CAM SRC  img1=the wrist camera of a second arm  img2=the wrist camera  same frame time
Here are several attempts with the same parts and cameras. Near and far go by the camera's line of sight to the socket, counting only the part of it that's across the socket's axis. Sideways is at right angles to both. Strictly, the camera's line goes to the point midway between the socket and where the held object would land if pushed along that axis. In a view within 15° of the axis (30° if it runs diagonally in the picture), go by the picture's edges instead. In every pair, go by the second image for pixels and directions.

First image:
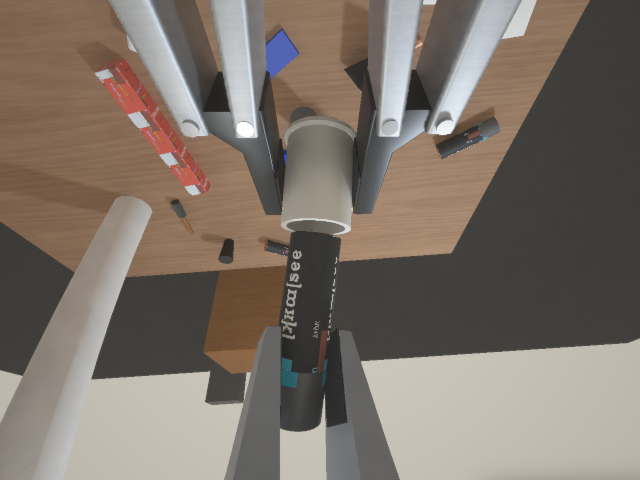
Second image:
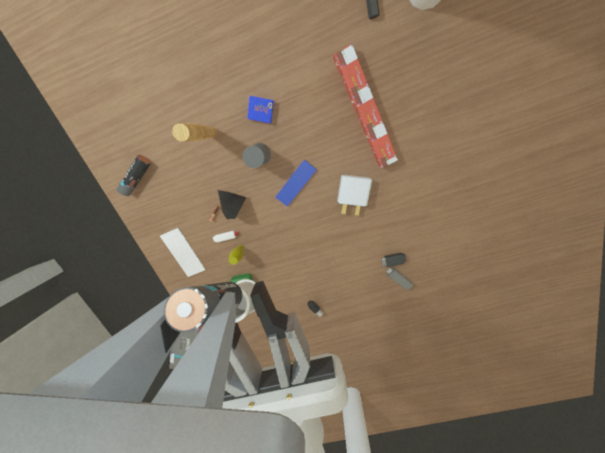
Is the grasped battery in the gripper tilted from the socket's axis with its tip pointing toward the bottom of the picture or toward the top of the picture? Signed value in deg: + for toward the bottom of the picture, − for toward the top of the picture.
2

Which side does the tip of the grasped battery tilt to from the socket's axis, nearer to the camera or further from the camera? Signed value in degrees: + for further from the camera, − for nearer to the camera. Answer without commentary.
4
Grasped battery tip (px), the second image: (228, 295)

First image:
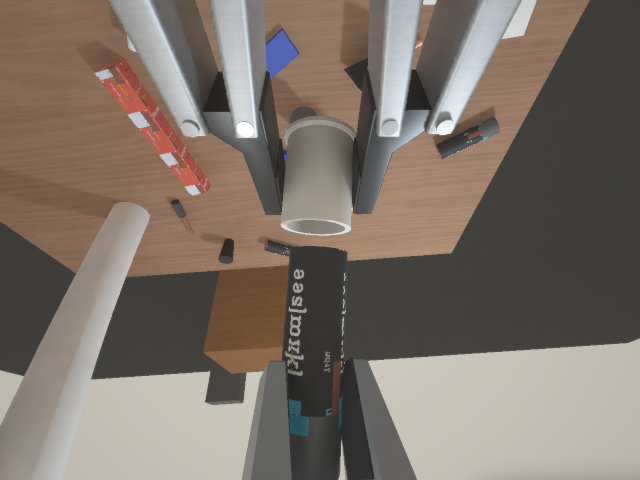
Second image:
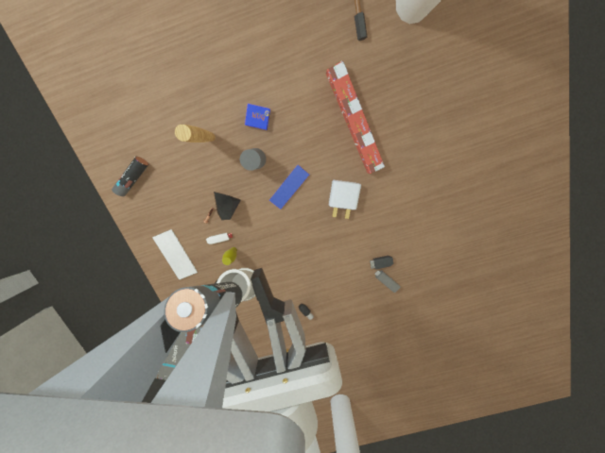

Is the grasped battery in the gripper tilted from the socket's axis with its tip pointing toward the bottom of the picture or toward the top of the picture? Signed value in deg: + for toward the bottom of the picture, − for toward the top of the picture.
0

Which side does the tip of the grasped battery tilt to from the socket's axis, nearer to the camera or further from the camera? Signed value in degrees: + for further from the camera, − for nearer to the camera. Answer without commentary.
0

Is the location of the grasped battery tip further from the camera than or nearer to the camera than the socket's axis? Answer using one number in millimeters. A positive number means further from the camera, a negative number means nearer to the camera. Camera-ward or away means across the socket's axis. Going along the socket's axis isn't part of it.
2
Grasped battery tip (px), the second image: (228, 295)

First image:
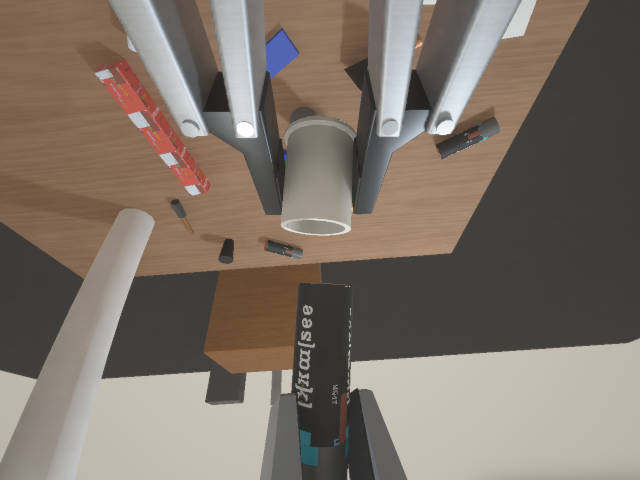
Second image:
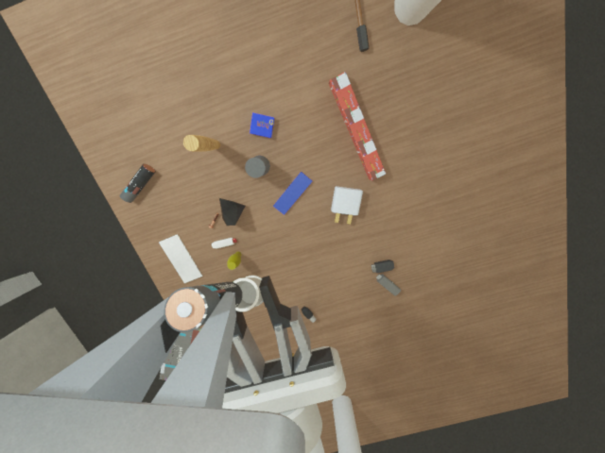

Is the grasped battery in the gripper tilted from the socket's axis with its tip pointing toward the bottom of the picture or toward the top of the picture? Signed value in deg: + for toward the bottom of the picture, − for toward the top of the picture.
0

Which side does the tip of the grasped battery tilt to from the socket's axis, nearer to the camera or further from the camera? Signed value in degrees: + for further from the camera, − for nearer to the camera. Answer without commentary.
0

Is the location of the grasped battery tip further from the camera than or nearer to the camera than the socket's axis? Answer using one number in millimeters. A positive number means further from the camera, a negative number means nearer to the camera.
5
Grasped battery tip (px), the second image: (228, 295)
